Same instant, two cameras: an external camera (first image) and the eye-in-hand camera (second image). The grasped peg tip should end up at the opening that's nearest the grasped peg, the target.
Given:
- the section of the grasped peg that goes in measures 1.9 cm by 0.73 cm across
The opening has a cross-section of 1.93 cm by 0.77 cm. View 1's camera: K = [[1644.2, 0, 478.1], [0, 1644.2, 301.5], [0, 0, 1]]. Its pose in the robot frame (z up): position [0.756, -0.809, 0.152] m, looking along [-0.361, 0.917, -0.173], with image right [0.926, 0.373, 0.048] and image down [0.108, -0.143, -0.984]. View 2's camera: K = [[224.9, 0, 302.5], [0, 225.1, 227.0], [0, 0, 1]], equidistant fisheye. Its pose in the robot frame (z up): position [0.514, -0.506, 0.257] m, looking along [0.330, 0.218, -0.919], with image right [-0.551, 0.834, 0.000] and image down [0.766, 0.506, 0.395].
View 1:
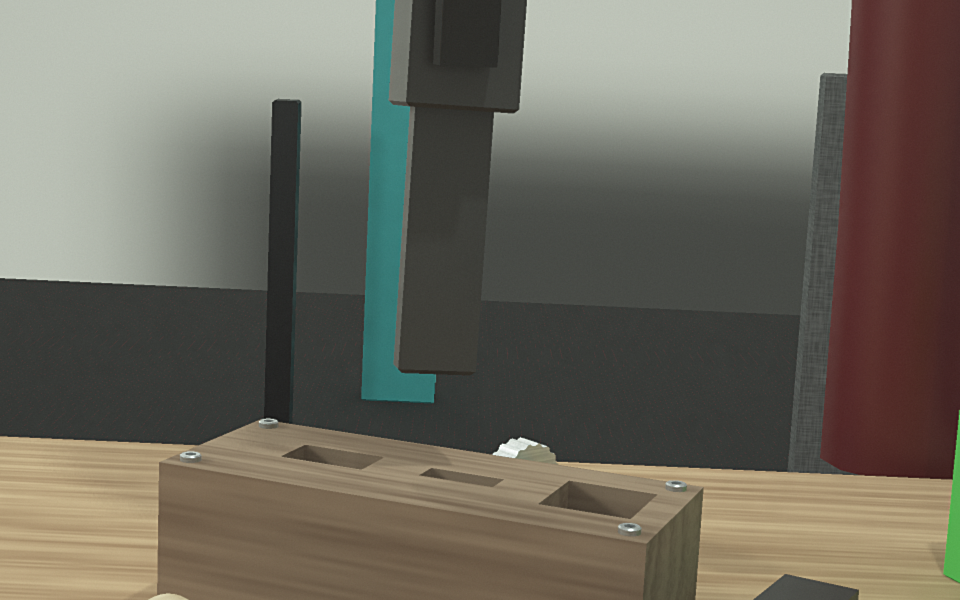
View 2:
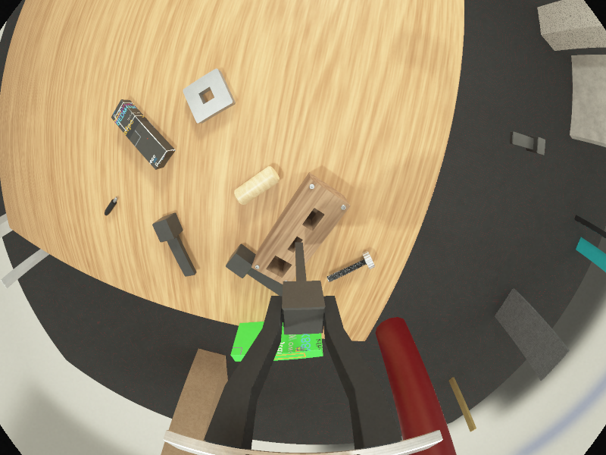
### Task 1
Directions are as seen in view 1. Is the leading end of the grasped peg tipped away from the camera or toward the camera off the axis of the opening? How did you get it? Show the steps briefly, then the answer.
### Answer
If it were straight, the grasped peg would be seen about 78° from end-on
It's seen about 81° from end-on
Its tail end leans 81 - 78 = 3° away from the camera, so its leading end points toward the camera
Answer: Toward

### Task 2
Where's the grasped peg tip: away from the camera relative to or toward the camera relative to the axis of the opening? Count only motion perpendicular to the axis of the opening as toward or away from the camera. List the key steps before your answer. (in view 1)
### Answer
View 1: leading end at (434, 372), opening at (461, 477)
View 2: leading end at (298, 250), opening at (295, 244)
Let g be the gap along the axis, d the offset away from view 1's camera, and s the offset to the right in view 1
s ≈ -7.8 mm
In view 1 it looks 24.9 mm out along the axis: 0.96 g + 0.28 d = 24.9
In view 2 it looks 4.1 mm across the axis (right is positive): 0.99 d - 0.12 s = 4.1
Solving: g = 25.0 mm, d = 3.2 mm
Answer: Away

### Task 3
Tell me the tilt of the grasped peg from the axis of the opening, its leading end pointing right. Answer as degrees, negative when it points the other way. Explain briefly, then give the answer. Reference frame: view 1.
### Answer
Leading end at (434, 372)
50 mm back along its center line: (448, 165)
If it were straight, that would be at (443, 166)
The difference has a component of 4.7 px right
At about 4.21 px/mm, that's 4.7 / 4.21 = 1.1 mm
Its tail end leans asin(1.1 / 50) = 1° that way, so its leading end points left
Answer: -1

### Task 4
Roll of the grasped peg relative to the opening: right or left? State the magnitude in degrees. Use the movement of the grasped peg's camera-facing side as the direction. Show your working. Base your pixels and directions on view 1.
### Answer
Across its leading end, its midline runs from (400, 371) to (467, 373)
Matched to the opening, that would run from (402, 368) to (466, 376)
So it's rolled about 33° right
Answer: Right, 33°

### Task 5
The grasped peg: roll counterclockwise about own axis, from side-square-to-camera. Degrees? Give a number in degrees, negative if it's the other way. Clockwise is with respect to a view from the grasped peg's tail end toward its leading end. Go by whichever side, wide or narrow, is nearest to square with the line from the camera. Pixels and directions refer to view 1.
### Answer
11
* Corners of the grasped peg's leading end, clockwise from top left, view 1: (398, 369), (465, 371), (470, 375), (401, 373)
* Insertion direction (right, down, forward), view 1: [-0.05, 0.98, 0.17]
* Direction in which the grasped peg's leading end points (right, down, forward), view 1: [-0.07, 0.99, 0.12]
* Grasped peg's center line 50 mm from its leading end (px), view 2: (301, 282)
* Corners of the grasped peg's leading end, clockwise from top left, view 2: (296, 242), (301, 242), (301, 257), (296, 257)
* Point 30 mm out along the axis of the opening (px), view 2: (294, 259)
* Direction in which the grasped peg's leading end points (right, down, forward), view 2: [-0.05, -0.42, 0.90]
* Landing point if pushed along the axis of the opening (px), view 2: (299, 238)
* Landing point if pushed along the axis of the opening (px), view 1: (429, 472)

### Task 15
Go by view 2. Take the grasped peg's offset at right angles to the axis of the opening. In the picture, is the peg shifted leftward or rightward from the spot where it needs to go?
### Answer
It's shifted rightward.

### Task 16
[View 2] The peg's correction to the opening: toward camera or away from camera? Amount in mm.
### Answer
Away from camera, 7.3 mm.

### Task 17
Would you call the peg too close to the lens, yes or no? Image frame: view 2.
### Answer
Yes

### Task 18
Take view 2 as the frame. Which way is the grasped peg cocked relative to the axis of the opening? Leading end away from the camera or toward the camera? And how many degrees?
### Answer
Toward, 2°
